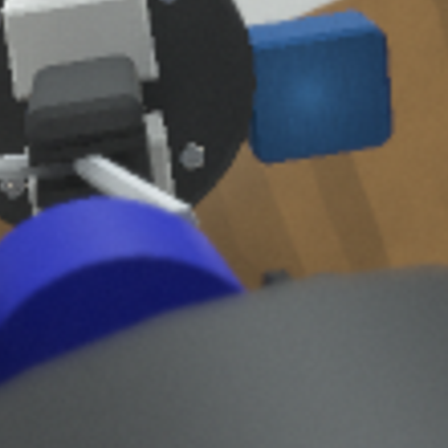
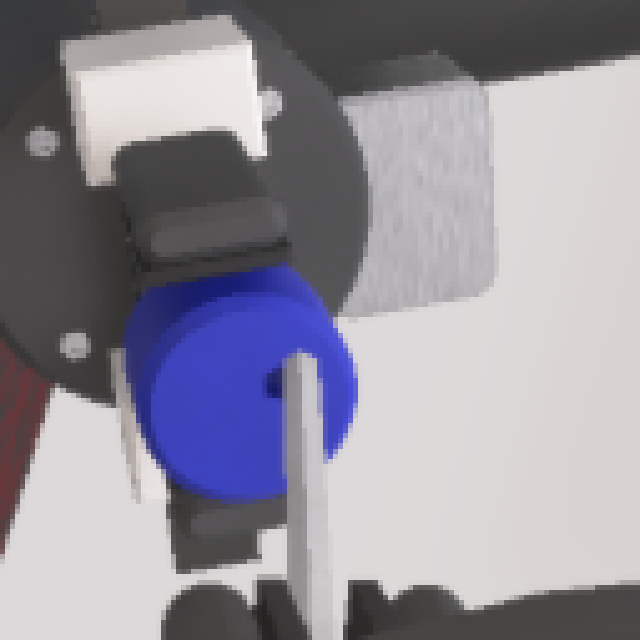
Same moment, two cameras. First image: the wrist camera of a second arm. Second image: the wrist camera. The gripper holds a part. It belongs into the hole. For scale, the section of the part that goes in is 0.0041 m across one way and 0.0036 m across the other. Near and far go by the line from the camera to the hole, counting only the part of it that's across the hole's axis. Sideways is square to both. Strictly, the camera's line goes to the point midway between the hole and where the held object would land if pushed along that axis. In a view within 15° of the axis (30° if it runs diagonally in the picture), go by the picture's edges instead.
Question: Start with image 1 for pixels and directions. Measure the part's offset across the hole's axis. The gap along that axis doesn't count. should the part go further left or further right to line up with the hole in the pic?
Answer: further left

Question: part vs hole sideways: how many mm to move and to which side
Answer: 8.7 mm, left

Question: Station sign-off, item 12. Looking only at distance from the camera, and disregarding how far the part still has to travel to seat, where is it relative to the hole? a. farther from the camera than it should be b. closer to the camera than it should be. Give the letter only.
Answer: a

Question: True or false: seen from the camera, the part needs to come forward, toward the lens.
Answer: True

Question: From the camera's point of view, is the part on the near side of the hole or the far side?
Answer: The far side.

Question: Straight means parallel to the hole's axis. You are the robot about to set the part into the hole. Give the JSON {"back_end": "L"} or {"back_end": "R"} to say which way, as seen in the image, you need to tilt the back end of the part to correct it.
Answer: {"back_end": "R"}

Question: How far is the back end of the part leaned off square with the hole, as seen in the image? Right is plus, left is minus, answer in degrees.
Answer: -4.8°

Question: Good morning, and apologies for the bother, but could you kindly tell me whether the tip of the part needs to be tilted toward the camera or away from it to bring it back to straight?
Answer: Away
